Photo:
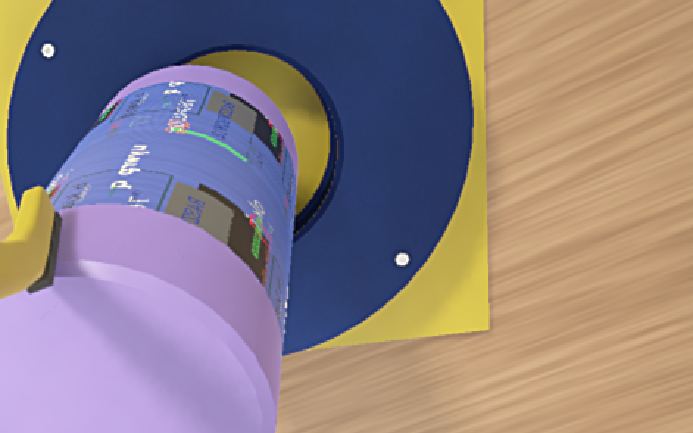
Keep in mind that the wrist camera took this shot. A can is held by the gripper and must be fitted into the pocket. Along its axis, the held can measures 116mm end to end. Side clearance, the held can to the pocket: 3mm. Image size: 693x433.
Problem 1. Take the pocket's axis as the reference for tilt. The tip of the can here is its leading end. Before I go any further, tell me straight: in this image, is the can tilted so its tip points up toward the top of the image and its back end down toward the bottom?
Yes
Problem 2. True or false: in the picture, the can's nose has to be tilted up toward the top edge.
False
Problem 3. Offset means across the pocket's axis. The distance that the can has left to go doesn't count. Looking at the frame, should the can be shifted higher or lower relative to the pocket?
Lower
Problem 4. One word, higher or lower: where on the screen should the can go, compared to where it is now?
lower
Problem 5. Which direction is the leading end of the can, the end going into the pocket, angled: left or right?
right
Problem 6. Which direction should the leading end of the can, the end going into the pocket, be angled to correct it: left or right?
left
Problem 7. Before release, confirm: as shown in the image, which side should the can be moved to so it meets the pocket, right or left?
Right
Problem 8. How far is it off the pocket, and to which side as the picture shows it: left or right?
13 mm to the left
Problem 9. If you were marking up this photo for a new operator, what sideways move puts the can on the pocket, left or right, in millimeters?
Right, 13 mm
